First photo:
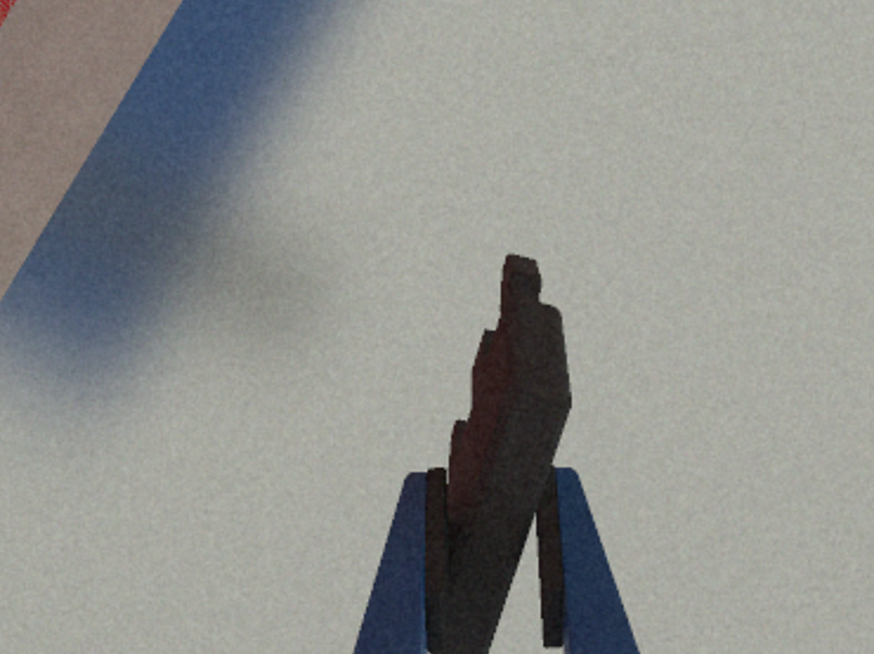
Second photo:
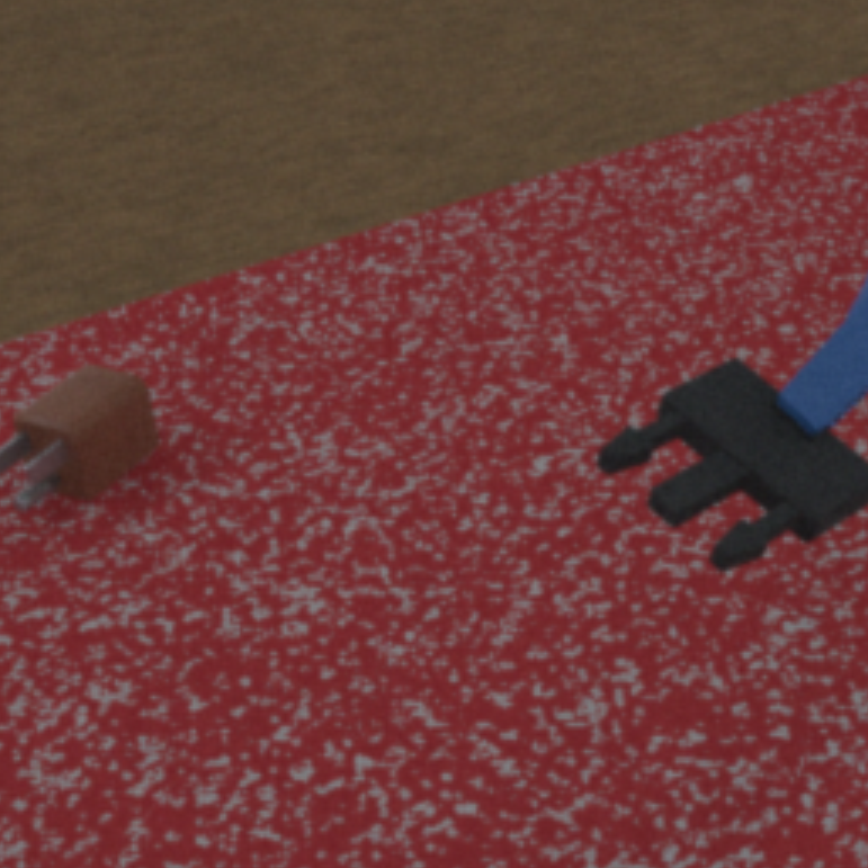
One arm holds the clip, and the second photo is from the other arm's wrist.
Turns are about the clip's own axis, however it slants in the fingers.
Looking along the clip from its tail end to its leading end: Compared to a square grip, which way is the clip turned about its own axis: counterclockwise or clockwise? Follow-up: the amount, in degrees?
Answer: Clockwise, 17°
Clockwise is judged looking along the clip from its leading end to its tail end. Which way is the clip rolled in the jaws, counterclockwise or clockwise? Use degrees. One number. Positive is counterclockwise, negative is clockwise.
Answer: 17
